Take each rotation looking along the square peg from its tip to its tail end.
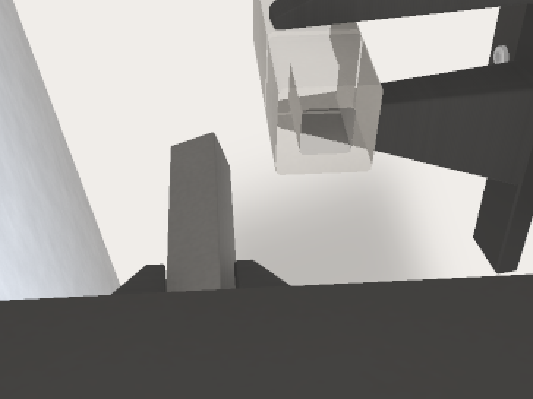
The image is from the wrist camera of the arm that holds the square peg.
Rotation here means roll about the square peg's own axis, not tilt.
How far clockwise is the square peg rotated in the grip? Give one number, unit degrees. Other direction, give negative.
20

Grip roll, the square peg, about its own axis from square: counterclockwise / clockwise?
Clockwise
